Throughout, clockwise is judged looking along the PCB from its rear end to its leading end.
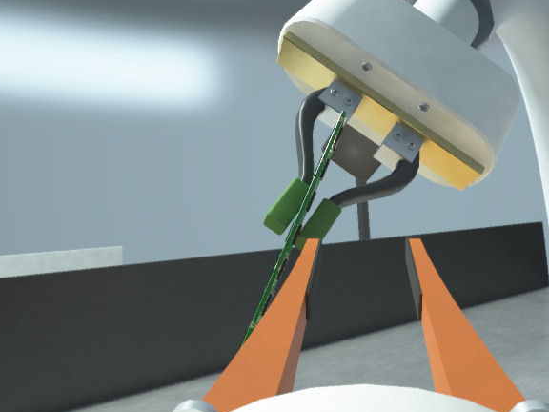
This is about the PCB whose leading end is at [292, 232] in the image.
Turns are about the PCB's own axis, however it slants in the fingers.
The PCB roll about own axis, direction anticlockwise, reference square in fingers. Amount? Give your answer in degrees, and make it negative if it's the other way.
-12
